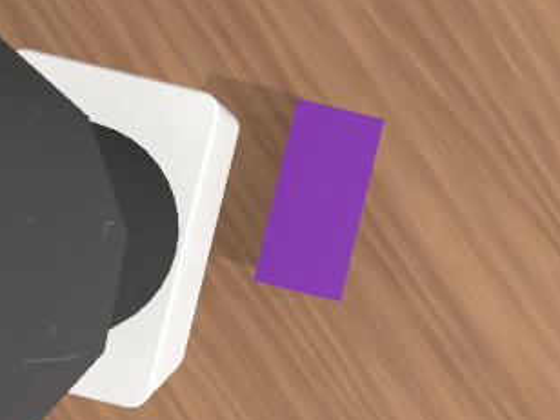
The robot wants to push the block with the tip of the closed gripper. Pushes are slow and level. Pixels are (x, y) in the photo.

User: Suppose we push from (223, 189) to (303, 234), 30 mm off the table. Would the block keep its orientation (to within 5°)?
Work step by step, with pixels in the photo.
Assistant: In the photo, it goes mostly right.
The center of mass is at (319, 200).
The push's line passes below the center of mass.
Pushing right, below the center of mass, turns it counterclockwise.
Answer: No
